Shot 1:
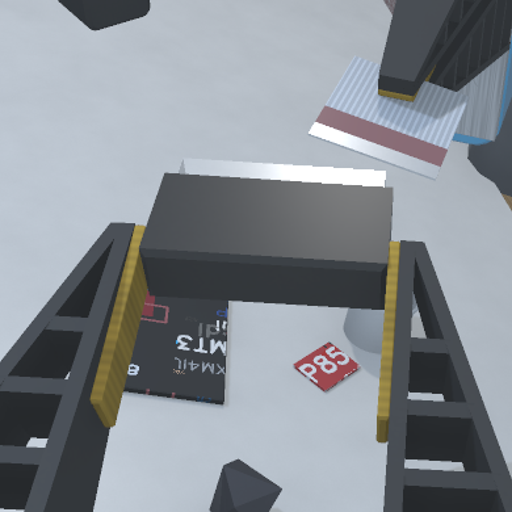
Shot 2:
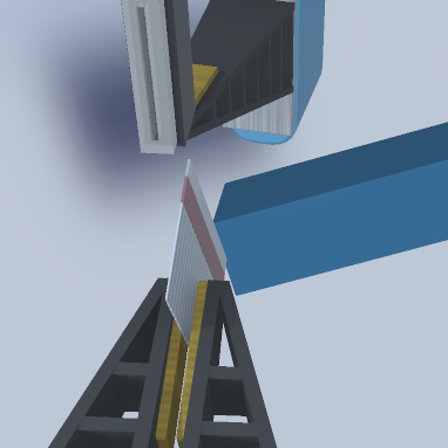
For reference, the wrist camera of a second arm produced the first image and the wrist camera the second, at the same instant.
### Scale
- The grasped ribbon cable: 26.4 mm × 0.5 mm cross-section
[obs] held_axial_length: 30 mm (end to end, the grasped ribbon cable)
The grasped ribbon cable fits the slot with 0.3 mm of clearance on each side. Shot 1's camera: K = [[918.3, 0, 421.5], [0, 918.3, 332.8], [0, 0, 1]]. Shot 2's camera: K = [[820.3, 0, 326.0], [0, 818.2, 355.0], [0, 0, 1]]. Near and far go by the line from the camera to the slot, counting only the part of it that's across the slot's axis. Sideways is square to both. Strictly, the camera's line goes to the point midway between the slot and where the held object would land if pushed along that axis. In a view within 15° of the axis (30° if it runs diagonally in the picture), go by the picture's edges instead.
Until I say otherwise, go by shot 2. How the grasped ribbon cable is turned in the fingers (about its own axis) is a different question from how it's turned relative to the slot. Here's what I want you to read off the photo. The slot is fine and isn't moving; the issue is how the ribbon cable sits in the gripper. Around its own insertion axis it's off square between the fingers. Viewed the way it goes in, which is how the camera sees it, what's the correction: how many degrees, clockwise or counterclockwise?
10 degrees clockwise
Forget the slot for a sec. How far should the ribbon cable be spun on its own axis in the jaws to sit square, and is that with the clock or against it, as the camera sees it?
10 degrees with the clock
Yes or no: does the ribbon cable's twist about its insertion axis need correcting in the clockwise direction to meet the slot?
Yes
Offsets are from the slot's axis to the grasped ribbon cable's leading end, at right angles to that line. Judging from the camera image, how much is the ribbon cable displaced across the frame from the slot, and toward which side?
17.3 mm toward the right
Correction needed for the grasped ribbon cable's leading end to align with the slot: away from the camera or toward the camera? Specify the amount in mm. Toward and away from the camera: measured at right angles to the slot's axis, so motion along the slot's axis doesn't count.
Toward, 7.6 mm
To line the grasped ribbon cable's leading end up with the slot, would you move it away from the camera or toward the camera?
Toward
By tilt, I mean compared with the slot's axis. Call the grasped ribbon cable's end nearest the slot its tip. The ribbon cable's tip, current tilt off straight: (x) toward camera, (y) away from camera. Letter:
x
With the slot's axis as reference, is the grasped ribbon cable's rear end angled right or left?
Right
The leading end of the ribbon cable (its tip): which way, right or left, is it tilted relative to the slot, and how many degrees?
Left, 4°
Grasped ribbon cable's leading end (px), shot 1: (371, 157)
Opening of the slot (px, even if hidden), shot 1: (285, 181)
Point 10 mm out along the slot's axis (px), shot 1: (293, 144)
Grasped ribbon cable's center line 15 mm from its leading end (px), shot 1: (393, 114)
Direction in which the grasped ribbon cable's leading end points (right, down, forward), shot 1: [-0.26, 0.71, -0.66]
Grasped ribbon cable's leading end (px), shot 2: (208, 212)
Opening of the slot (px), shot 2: (148, 78)
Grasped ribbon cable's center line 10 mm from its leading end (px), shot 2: (202, 254)
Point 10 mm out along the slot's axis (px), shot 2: (139, 102)
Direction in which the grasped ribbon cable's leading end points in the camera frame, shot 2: [0.02, -0.84, 0.54]
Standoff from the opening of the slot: 26.2 mm
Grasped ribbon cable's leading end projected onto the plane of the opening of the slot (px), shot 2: (223, 140)
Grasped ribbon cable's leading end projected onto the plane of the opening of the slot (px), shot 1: (362, 248)
